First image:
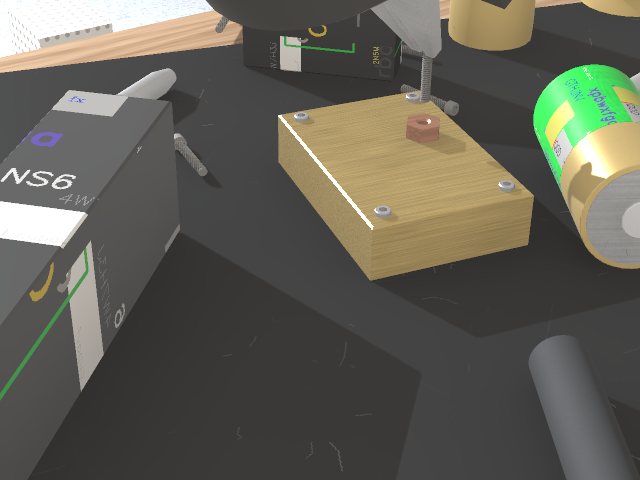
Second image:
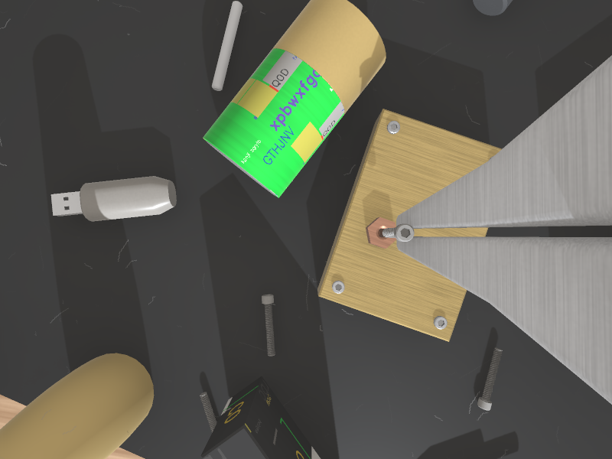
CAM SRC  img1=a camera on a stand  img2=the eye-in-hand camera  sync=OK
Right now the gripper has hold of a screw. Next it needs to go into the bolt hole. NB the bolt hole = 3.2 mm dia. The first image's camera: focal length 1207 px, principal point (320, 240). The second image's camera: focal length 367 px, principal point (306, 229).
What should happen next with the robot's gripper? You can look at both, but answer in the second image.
It's lined up and straight, so push it straight in.
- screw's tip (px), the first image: (424, 100)
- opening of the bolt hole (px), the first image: (423, 121)
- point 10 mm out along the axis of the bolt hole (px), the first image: (425, 90)
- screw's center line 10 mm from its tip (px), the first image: (426, 69)
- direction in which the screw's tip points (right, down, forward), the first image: [-0.01, 0.84, 0.54]
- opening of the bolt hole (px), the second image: (382, 232)
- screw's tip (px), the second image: (386, 232)
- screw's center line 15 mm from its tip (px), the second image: (397, 232)
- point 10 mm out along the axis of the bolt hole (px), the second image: (389, 232)
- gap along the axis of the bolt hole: 6.6 mm
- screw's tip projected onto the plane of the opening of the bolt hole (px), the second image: (382, 232)
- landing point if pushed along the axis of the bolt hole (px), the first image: (423, 121)
